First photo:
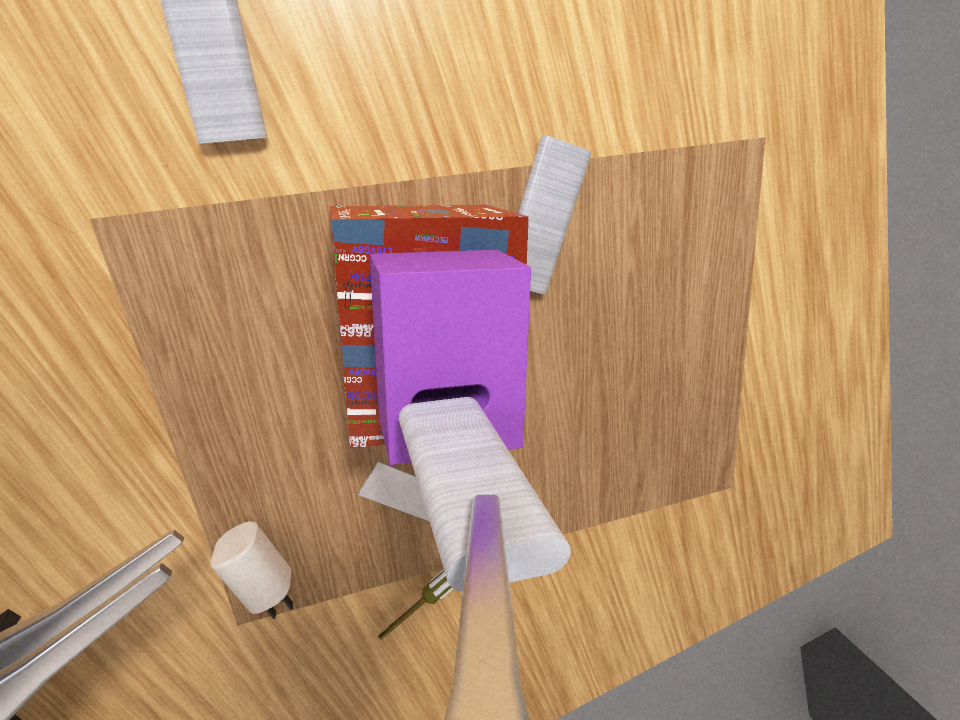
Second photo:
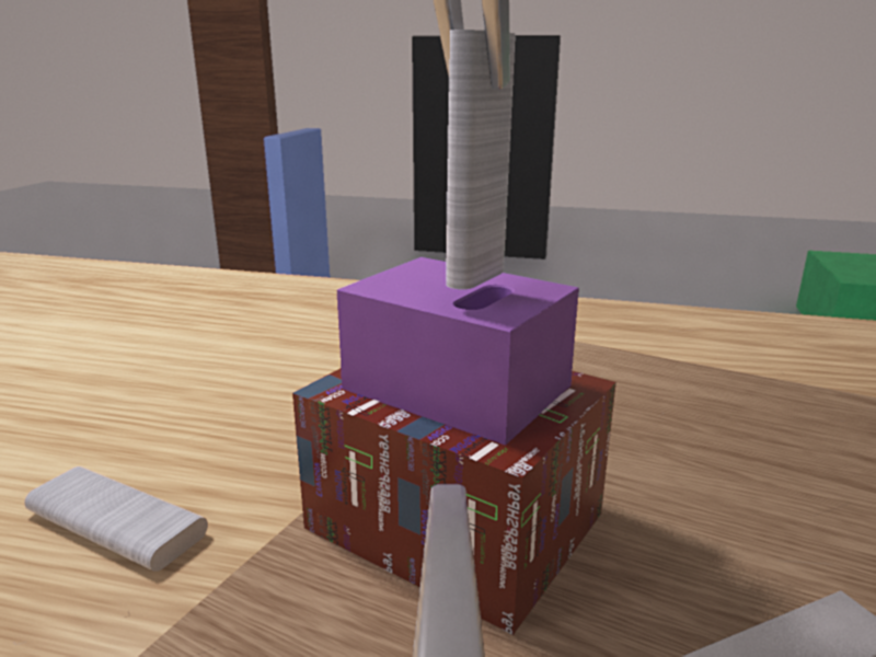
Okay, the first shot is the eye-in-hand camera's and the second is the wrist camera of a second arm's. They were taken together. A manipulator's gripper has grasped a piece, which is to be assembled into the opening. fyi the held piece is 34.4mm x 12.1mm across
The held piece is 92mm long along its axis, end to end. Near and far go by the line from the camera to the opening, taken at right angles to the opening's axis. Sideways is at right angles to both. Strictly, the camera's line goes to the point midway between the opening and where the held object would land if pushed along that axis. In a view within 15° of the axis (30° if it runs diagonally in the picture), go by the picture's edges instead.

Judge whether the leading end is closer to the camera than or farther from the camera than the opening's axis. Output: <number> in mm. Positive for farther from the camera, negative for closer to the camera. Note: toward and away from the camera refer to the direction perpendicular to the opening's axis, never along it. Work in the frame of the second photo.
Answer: -6.3

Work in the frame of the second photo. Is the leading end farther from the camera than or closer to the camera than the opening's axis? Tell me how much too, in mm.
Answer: Closer, 6.3 mm

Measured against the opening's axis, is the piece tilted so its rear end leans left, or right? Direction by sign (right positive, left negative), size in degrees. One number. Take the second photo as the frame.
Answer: 0.5
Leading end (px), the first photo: (439, 413)
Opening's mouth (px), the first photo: (451, 401)
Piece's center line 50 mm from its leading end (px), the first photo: (470, 478)
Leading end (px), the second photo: (475, 277)
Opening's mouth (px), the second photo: (484, 296)
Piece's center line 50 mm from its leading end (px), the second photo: (479, 151)
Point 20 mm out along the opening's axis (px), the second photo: (485, 250)
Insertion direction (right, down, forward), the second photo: [0.00, 0.93, 0.37]
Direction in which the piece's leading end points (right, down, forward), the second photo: [-0.01, 0.93, 0.37]
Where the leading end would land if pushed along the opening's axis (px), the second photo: (475, 301)
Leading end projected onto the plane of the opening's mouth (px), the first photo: (435, 403)

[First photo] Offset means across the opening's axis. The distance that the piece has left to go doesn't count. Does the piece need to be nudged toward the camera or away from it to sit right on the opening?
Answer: Away from it

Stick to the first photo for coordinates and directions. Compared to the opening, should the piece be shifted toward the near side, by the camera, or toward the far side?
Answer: Toward the far side, 3.0 mm.
